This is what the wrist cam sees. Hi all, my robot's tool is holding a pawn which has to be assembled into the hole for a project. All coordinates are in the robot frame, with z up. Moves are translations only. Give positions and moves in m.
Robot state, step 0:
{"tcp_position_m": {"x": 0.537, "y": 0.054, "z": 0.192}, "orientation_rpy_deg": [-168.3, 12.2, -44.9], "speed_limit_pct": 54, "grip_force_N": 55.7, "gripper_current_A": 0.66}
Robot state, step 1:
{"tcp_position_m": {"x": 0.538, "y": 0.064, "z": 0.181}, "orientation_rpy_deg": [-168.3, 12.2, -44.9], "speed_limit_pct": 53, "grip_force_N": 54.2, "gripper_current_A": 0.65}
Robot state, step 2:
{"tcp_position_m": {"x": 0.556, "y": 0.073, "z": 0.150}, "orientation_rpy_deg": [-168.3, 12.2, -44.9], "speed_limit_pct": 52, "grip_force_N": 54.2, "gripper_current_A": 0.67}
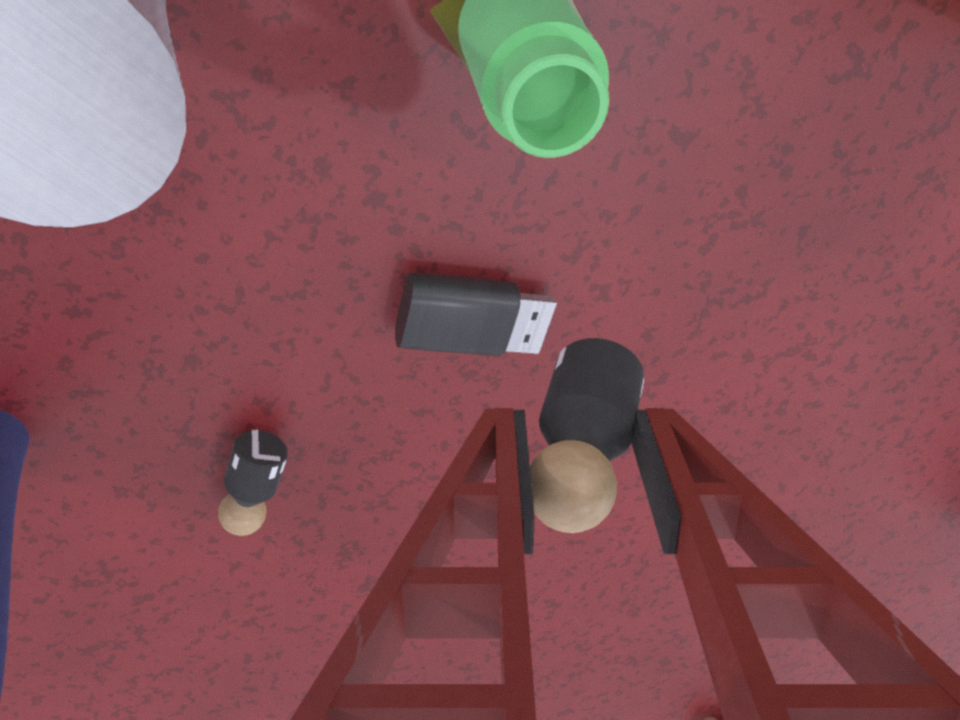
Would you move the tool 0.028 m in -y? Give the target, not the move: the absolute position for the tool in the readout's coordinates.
{"x": 0.556, "y": 0.045, "z": 0.150}
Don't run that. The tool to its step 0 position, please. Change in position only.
{"x": -0.019, "y": -0.019, "z": 0.042}
